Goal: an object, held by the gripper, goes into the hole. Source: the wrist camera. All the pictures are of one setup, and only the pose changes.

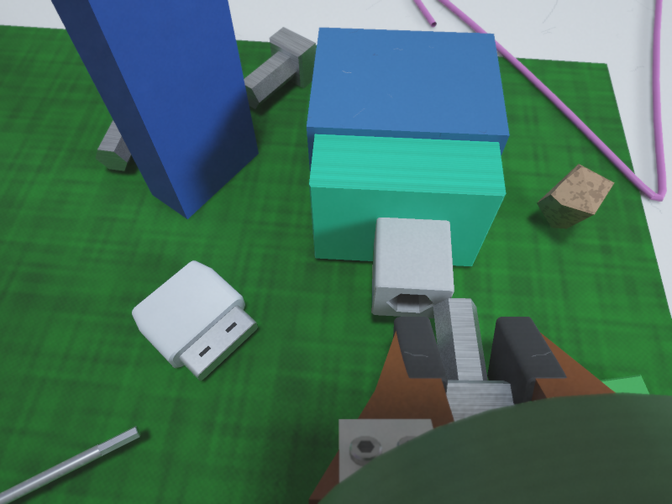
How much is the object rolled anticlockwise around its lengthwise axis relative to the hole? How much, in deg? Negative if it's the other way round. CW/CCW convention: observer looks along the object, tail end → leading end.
-3
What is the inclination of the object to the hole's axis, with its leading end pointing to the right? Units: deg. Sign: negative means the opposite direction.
-4
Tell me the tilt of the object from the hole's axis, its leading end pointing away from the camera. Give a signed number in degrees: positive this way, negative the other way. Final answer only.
-1
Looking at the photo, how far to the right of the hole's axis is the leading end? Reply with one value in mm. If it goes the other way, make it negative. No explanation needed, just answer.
11.9
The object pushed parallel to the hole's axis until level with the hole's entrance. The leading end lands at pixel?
(454, 304)
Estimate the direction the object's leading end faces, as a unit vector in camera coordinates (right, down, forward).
[0.00, -0.86, 0.51]

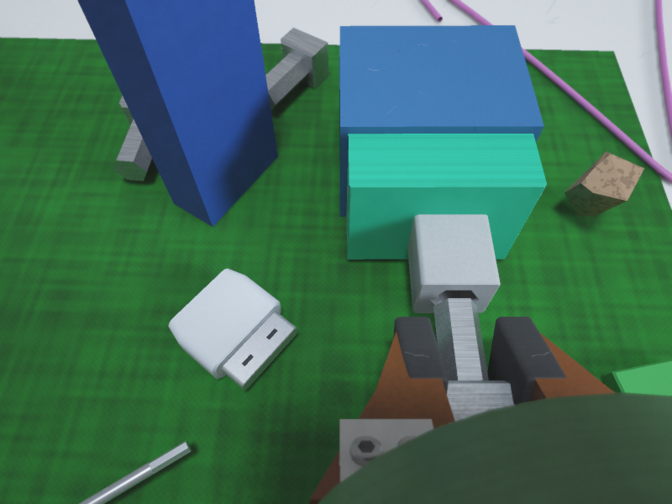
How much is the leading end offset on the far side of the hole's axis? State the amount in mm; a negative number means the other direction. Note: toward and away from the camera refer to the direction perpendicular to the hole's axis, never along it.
0.0
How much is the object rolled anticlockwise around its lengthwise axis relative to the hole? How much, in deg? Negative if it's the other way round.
0
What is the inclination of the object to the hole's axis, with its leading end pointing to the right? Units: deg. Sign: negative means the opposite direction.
0
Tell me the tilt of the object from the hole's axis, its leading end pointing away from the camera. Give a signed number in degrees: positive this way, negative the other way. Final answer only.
0
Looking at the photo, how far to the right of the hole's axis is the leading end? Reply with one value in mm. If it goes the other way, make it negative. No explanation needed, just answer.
0.0
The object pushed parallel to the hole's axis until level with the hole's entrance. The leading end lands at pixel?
(454, 299)
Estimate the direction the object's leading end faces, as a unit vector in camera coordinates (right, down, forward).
[0.00, -0.86, 0.51]

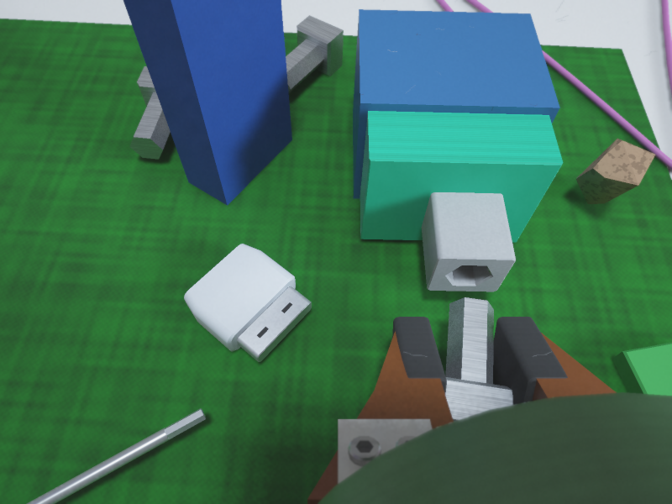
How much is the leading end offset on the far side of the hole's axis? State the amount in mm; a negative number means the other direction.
1.5
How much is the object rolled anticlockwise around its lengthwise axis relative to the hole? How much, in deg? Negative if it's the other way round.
1
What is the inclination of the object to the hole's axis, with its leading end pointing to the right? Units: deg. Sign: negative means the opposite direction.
9
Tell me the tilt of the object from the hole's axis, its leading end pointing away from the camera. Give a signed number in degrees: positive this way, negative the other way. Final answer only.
-1
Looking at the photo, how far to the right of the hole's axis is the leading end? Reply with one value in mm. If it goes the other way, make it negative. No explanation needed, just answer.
-0.5
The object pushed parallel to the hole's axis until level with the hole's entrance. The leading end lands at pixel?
(467, 278)
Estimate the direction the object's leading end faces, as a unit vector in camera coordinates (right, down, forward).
[0.16, -0.87, 0.47]

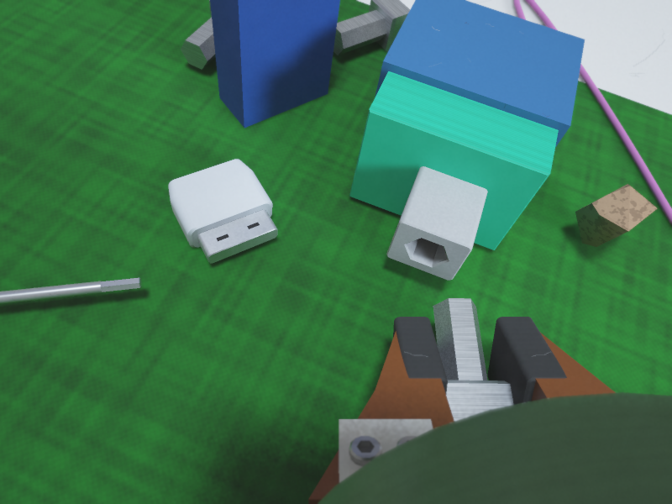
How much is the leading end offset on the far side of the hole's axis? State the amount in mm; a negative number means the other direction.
4.2
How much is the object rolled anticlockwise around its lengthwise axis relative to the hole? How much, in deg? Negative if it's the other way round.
4
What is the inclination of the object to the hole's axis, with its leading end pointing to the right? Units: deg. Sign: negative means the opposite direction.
-20
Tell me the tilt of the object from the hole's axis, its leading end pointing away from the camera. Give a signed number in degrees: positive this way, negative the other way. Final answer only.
-4
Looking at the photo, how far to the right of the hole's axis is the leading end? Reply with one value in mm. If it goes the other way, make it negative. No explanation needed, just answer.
11.5
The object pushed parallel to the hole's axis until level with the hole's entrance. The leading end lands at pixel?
(463, 272)
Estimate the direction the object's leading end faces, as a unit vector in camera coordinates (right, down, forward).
[0.00, -0.86, 0.51]

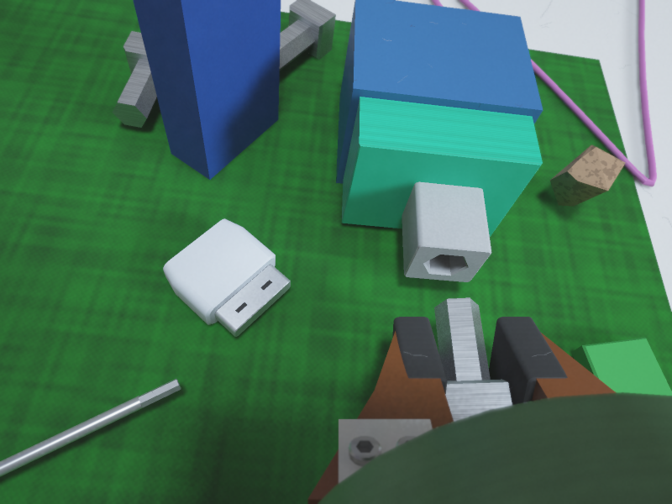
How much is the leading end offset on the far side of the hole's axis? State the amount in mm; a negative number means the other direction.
-0.8
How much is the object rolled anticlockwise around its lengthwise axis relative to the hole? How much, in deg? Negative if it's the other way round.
13
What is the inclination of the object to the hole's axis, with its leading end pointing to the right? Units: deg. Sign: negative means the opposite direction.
-2
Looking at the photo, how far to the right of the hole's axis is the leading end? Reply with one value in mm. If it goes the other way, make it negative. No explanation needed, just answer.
1.8
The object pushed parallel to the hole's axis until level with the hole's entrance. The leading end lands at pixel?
(452, 263)
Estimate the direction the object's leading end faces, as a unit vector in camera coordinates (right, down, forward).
[0.00, -0.86, 0.51]
